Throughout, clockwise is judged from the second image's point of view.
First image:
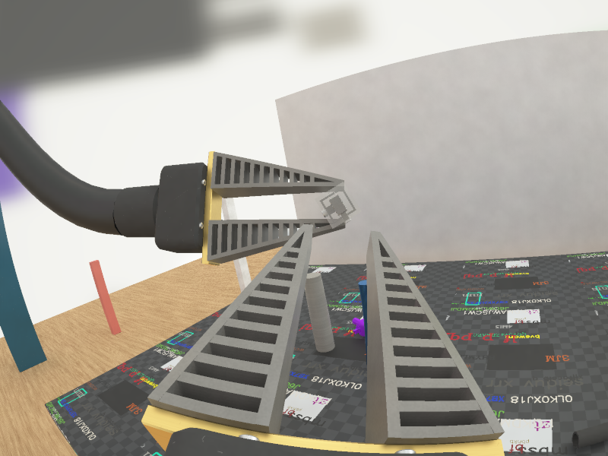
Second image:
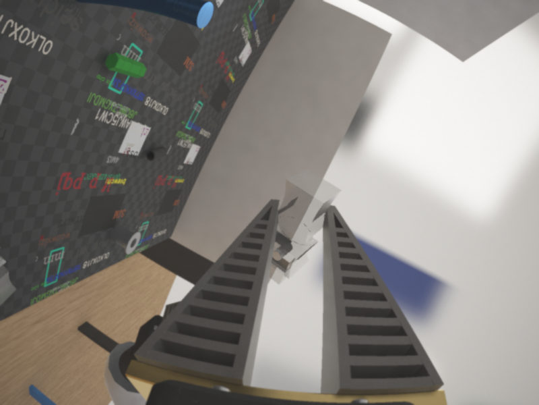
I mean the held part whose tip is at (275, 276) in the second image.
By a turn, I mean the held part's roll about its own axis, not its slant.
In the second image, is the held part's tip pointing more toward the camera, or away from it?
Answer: Away
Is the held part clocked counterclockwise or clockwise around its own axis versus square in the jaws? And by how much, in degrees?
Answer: Clockwise, 30 degrees
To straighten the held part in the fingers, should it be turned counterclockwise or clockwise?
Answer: Counterclockwise
